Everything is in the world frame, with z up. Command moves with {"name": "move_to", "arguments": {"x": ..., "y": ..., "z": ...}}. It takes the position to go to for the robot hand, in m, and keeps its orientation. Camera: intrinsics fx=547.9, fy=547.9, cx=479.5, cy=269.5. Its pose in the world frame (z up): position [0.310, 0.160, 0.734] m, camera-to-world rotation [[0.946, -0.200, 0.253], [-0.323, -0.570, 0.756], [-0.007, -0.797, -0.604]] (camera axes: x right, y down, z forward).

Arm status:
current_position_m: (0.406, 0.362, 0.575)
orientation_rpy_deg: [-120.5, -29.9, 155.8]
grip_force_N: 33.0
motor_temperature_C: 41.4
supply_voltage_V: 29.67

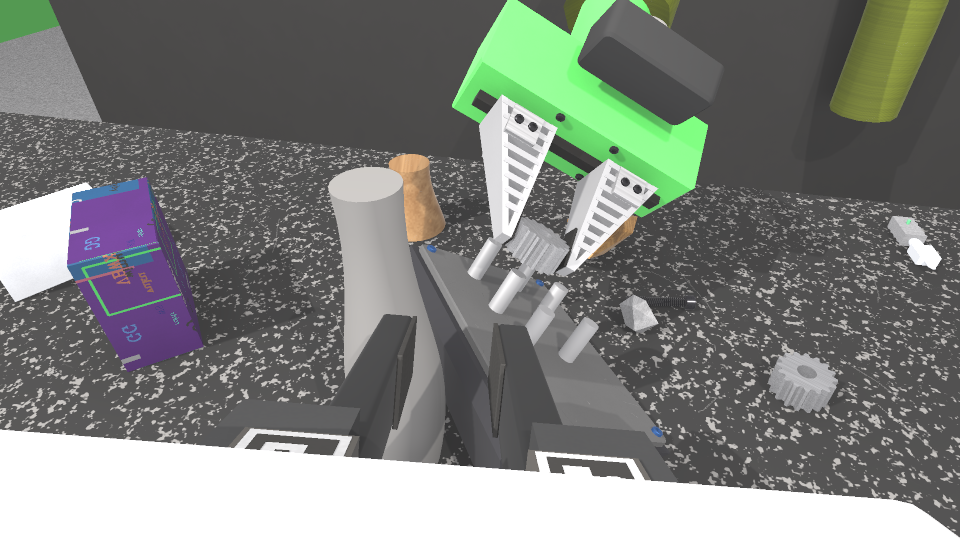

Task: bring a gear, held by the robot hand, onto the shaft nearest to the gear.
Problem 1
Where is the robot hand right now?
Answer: (0.406, 0.362, 0.575)
